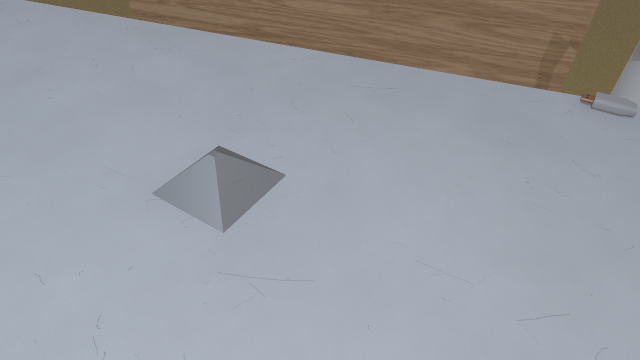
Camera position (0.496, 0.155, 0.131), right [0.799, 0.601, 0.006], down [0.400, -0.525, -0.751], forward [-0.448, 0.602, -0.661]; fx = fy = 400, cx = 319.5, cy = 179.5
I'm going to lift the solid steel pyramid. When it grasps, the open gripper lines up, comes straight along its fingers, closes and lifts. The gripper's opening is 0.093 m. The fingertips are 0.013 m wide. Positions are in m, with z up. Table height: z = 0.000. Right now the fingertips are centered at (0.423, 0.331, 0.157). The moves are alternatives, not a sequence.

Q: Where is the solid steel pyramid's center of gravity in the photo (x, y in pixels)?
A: (219, 176)

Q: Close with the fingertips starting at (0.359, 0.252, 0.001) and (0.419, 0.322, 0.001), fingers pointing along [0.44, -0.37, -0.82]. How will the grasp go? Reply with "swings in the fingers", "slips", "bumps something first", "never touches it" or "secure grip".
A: bumps something first

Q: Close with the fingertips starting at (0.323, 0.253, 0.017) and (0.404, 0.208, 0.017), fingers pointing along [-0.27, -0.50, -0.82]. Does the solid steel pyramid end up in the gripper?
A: No
